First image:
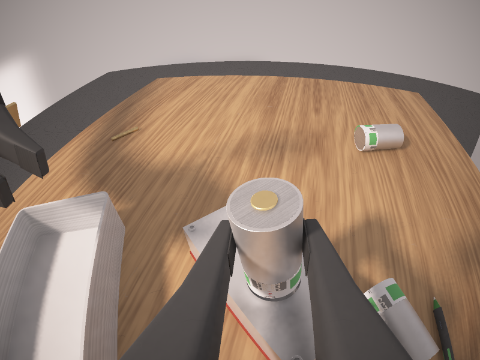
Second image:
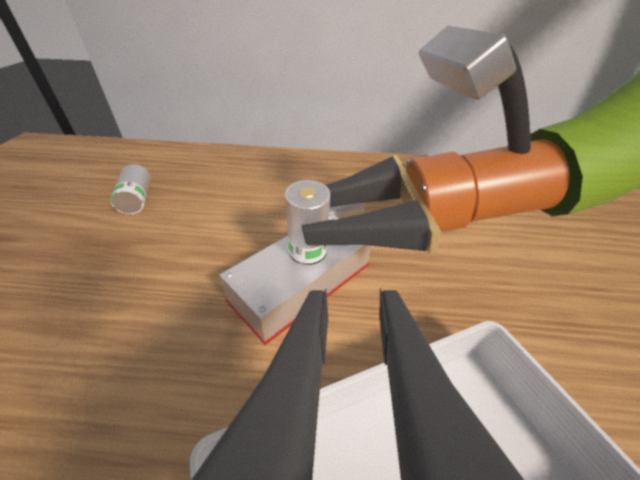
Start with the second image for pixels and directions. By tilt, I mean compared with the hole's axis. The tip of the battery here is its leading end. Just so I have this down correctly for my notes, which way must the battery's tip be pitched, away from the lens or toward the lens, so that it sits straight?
Toward
